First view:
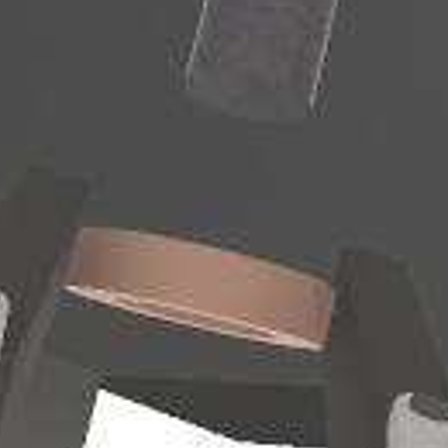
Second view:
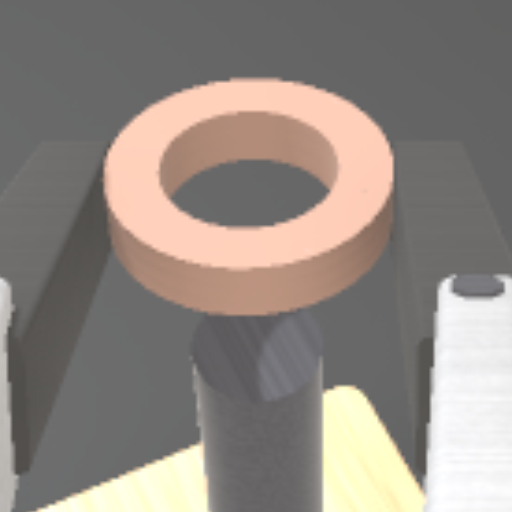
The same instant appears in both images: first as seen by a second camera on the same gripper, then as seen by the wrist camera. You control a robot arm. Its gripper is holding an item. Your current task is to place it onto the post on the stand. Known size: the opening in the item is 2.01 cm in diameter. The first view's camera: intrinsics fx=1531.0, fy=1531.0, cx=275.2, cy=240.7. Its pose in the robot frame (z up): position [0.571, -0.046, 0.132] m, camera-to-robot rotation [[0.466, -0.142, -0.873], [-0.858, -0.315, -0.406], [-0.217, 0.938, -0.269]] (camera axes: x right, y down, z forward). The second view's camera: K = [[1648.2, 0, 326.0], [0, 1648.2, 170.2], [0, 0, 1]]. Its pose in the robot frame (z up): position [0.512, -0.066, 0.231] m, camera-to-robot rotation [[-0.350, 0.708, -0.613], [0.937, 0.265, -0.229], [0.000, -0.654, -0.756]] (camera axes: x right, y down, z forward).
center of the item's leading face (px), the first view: [208, 260]
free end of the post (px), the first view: [247, 97]
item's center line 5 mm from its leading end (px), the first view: [198, 300]
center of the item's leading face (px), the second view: [251, 215]
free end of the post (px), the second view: [257, 345]
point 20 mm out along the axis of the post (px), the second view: [251, 244]
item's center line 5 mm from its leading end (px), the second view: [249, 182]
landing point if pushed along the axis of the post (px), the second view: [256, 321]
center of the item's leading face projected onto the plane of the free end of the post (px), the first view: [245, 107]
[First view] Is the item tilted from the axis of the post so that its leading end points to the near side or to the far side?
near side
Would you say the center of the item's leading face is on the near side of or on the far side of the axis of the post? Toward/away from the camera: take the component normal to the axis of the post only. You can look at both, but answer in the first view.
far side
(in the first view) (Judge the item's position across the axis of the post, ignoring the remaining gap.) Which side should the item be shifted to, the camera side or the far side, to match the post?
The camera side, 4 mm.
